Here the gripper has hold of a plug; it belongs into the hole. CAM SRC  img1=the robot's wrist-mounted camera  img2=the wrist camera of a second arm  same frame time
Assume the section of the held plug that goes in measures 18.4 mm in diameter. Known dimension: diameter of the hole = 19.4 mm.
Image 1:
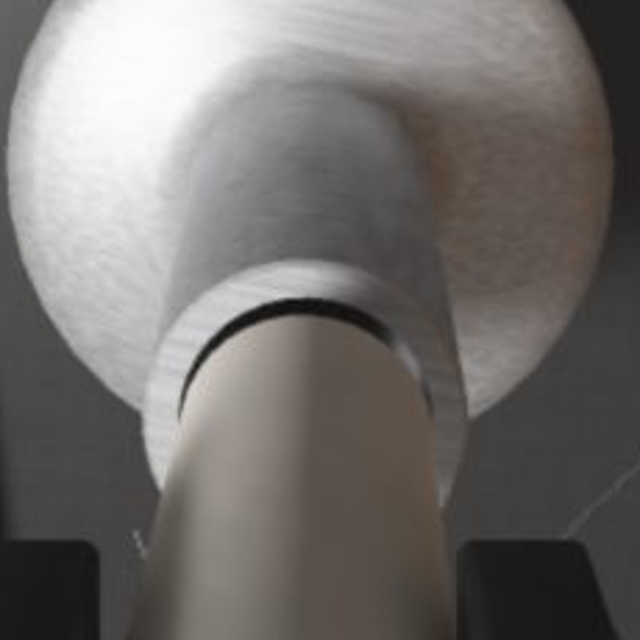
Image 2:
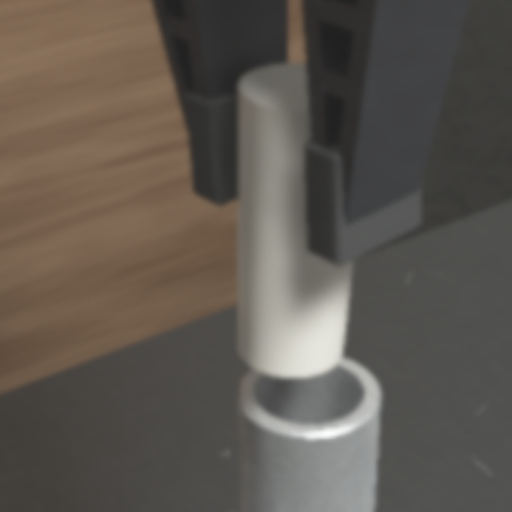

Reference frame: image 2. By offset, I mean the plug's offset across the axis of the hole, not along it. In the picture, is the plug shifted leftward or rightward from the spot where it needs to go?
It's shifted leftward.
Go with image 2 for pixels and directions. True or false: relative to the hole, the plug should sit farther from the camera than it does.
True
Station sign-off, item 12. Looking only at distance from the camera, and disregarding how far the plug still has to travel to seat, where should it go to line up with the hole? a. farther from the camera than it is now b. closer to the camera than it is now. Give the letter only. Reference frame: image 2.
a
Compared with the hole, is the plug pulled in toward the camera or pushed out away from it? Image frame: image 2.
Pulled in
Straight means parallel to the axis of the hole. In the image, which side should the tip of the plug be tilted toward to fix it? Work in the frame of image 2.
Right
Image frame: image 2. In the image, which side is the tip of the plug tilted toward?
Left
